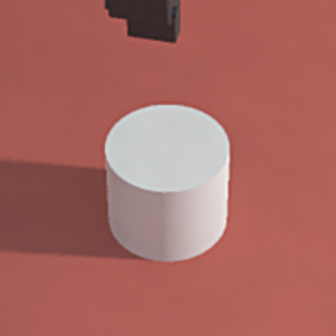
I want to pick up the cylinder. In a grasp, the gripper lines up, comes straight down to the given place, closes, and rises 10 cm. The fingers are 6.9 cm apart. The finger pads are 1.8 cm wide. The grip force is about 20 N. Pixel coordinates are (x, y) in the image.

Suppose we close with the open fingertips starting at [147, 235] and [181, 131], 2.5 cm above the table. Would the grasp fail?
No
